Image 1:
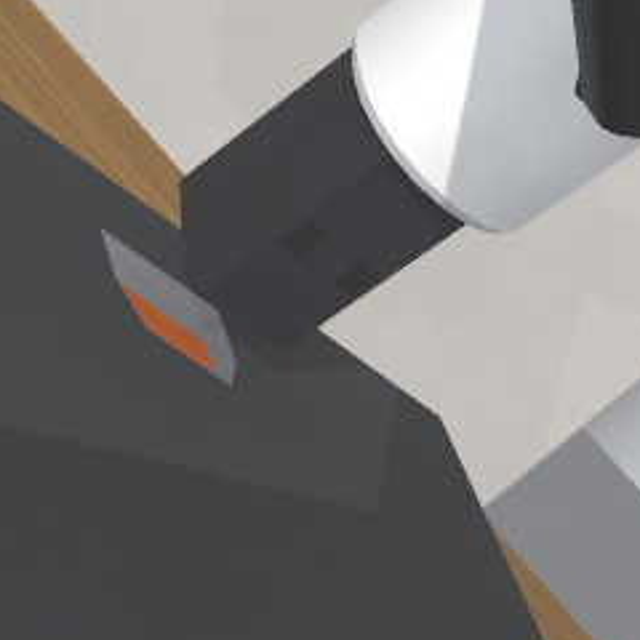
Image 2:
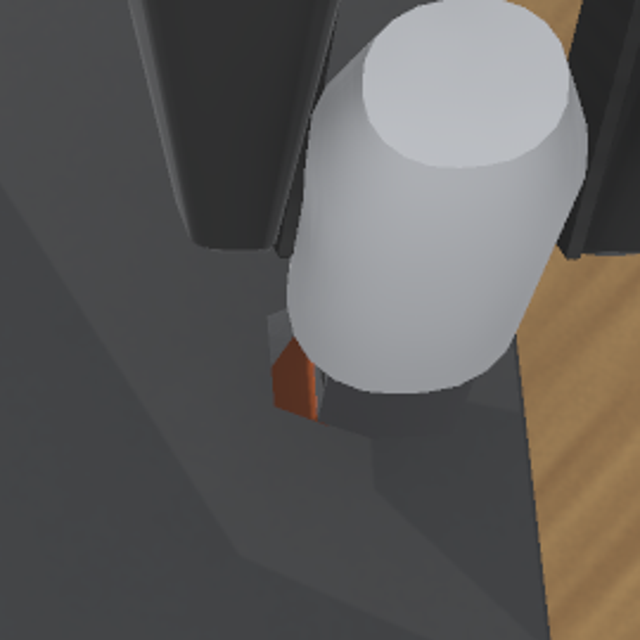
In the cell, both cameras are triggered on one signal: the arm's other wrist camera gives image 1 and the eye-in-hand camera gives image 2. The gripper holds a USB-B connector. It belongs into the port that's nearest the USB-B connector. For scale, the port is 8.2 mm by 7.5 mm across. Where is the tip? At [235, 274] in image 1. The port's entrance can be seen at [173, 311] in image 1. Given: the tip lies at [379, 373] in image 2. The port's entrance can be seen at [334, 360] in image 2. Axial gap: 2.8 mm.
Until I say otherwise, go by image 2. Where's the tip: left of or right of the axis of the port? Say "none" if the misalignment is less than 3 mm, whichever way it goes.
none

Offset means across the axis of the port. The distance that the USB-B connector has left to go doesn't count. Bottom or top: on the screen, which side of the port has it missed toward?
bottom

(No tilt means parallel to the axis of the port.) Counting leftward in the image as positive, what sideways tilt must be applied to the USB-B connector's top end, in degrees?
-11°

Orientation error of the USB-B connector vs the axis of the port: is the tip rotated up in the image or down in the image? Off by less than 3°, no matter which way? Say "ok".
ok

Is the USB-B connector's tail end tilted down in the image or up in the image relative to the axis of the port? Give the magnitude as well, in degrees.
0°
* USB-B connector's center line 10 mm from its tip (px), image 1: [395, 156]
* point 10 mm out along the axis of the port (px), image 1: [324, 170]
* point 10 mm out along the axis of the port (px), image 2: [385, 296]
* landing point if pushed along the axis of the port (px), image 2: [365, 390]
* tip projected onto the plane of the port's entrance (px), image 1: [194, 311]
